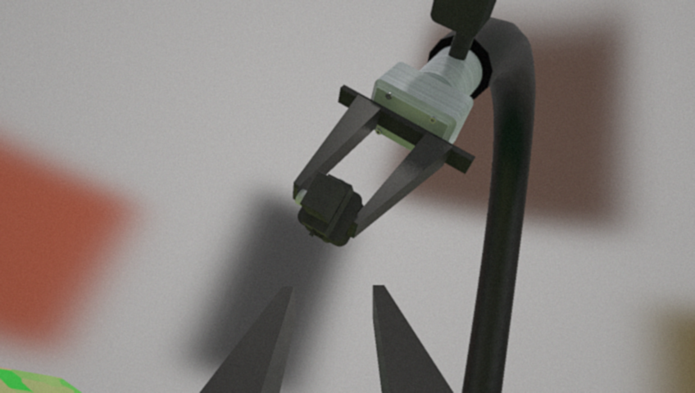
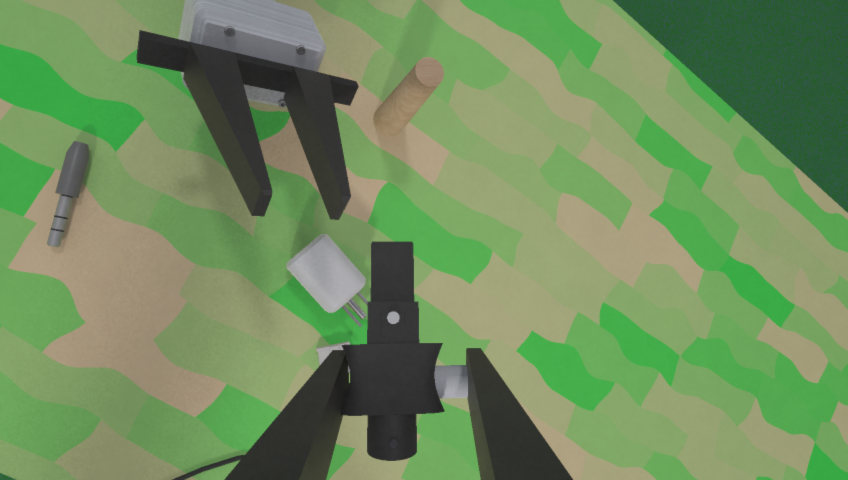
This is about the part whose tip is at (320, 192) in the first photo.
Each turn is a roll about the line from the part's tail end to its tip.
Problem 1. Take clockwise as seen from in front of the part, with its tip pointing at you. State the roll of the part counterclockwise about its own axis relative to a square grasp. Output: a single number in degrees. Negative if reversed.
6
